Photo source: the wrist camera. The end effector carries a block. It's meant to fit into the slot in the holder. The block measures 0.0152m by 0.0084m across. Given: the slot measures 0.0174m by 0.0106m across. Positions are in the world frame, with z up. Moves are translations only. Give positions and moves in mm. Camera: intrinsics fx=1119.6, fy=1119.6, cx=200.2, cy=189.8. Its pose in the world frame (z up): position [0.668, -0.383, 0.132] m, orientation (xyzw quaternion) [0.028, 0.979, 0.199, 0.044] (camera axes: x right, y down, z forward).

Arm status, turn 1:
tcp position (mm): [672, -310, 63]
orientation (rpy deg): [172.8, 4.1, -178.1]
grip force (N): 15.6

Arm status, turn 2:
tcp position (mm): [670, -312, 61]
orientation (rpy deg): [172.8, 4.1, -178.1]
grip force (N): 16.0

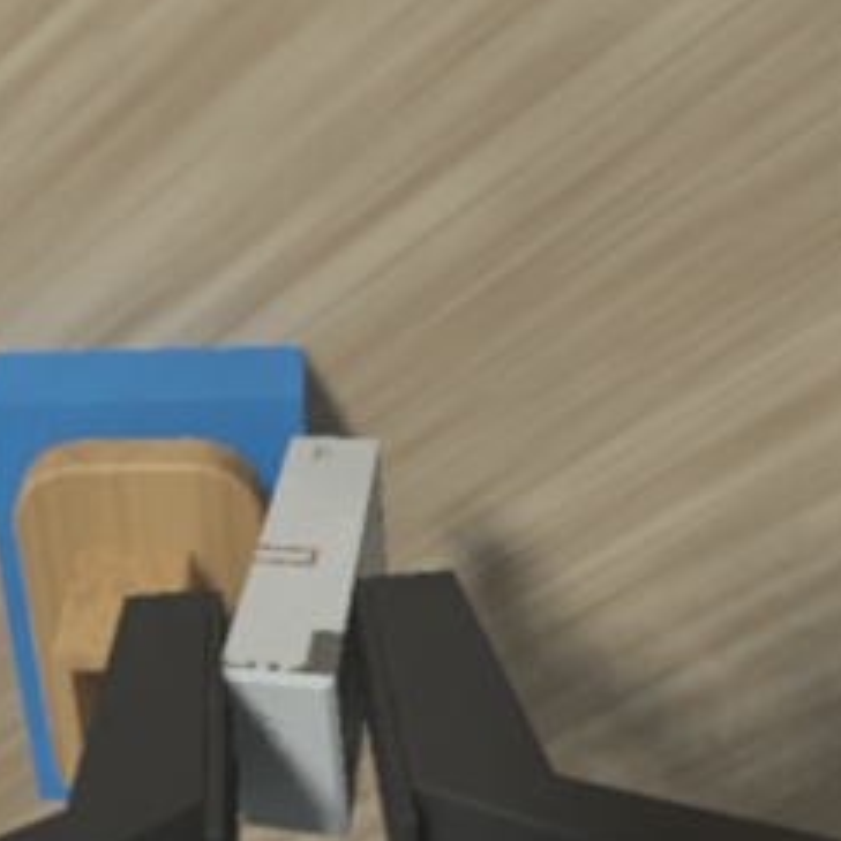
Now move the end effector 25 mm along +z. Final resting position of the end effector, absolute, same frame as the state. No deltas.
[670, -312, 86]
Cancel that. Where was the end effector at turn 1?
[672, -310, 63]
